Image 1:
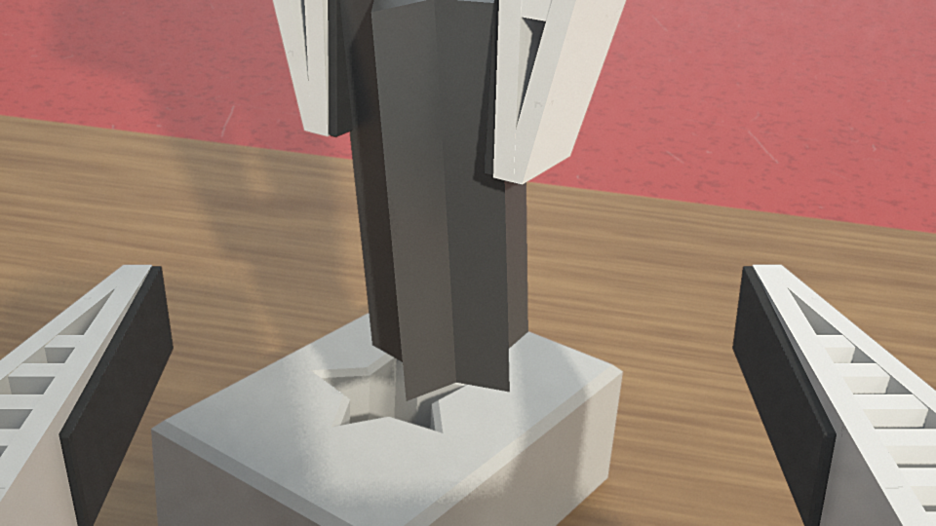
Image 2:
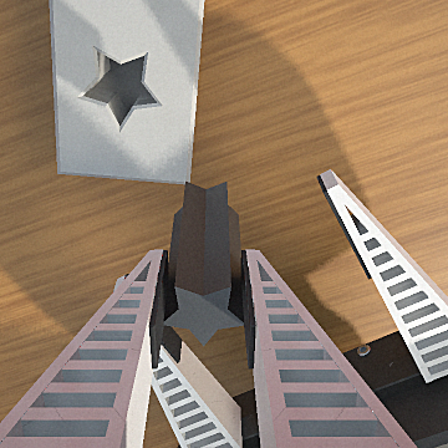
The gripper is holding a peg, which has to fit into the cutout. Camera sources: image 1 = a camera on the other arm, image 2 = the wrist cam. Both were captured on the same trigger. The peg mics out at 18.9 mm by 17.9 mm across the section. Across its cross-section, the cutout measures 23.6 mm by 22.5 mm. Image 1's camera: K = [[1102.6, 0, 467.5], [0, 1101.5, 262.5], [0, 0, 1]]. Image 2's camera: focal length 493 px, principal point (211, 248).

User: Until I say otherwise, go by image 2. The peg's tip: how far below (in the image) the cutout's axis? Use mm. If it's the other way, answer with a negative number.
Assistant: 28
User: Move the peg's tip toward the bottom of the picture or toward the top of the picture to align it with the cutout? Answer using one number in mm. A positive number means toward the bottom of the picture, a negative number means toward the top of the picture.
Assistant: -28
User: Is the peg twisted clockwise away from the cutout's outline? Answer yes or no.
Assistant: No
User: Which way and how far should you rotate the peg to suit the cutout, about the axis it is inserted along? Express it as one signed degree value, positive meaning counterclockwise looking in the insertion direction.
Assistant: -5°
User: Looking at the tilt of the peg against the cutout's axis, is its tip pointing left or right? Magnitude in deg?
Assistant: Right, 1°
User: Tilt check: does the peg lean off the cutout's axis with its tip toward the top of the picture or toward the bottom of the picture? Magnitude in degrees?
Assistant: Up, 9°
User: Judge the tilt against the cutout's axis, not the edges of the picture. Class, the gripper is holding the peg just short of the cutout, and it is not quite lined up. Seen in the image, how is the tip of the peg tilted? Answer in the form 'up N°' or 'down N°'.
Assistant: up 9°
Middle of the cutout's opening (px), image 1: (392, 389)
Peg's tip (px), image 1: (452, 353)
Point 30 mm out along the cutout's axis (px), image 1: (399, 217)
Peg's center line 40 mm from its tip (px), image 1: (433, 29)
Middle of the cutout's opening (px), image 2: (120, 87)
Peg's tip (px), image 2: (206, 205)
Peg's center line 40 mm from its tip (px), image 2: (203, 299)
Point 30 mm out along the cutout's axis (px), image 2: (103, 106)
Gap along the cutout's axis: 29 mm
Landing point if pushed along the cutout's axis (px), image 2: (205, 173)
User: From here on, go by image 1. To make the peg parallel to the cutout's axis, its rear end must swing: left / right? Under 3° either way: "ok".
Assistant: Right
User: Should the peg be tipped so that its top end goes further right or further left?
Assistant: right
